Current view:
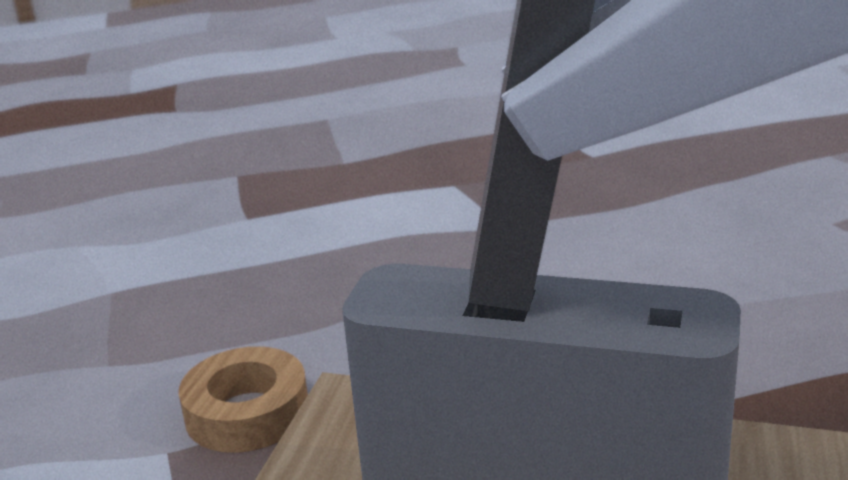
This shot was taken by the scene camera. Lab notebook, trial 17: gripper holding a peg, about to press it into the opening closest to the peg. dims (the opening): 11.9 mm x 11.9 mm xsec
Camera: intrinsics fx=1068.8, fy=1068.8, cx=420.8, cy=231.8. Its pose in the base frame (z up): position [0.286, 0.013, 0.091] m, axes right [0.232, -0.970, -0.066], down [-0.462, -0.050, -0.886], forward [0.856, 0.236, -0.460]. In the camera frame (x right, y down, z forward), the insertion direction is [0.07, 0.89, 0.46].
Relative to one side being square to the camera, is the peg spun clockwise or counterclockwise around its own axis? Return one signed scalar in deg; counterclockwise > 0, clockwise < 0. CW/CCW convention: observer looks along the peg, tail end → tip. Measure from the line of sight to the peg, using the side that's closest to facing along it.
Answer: 5.7
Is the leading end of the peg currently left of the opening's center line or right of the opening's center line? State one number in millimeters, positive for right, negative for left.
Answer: -0.1
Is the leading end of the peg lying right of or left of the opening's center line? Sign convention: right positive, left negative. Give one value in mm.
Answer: -0.1
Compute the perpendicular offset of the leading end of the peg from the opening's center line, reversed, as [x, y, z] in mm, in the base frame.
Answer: [-0.1, -0.2, 0.0]
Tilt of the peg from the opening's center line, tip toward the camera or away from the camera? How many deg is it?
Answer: 3.0 degrees away
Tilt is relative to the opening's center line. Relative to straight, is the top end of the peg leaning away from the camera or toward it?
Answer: It leans 3.0 degrees toward the camera.
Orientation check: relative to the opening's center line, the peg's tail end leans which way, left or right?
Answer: Right
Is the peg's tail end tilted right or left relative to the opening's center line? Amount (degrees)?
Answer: 10.9 degrees right
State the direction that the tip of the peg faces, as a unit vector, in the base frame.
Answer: [0.01, 0.19, -0.98]
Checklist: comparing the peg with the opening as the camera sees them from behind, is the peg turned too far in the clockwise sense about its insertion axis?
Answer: No
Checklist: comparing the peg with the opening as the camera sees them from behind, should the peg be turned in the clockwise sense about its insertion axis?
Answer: Yes
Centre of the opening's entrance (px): (499,302)
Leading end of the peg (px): (498,292)
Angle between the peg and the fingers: 48.2 degrees
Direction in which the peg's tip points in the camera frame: [-0.12, 0.85, 0.51]
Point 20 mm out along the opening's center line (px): (496,209)
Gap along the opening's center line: 2.3 mm
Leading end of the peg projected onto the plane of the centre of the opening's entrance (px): (499,302)
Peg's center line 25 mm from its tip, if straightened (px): (494,172)
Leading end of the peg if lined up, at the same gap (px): (499,292)
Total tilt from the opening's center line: 11.3 degrees
